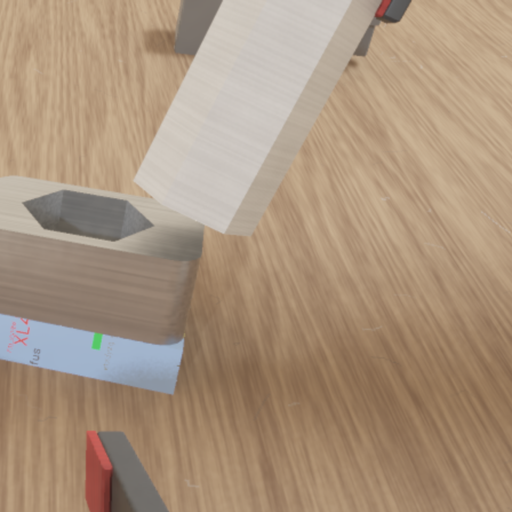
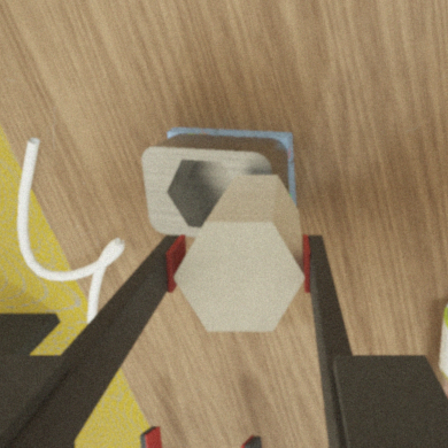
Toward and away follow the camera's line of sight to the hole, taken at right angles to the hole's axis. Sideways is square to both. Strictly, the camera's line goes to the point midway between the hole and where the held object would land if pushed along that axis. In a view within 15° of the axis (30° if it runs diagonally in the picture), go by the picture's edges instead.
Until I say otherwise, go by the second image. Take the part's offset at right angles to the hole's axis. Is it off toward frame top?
No

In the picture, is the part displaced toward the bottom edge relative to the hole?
Yes

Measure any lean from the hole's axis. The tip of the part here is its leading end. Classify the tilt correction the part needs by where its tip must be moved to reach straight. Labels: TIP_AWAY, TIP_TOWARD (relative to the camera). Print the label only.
TIP_TOWARD

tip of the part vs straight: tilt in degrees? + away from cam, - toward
+18.6°

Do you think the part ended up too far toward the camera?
Yes

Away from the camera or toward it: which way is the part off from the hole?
toward
